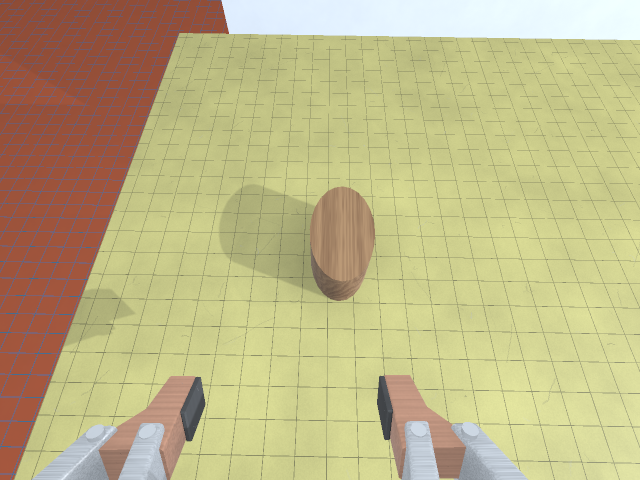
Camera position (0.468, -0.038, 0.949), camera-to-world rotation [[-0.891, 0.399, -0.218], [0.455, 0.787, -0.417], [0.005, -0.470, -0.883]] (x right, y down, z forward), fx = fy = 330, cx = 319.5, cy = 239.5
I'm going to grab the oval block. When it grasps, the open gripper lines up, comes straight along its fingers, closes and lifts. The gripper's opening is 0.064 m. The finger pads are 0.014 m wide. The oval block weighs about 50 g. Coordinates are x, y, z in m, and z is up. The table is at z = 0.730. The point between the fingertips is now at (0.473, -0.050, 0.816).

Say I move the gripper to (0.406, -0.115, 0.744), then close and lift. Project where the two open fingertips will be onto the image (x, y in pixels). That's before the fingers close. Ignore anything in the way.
(300, 256) and (394, 256)

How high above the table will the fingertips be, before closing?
0.014 m

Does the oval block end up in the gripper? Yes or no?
Yes

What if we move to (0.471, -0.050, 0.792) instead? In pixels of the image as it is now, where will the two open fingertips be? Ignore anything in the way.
(224, 392) and (372, 391)

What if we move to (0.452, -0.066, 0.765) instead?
(260, 348) and (379, 347)

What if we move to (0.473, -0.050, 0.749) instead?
(241, 398) and (358, 397)

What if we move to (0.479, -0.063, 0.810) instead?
(184, 366) and (345, 365)
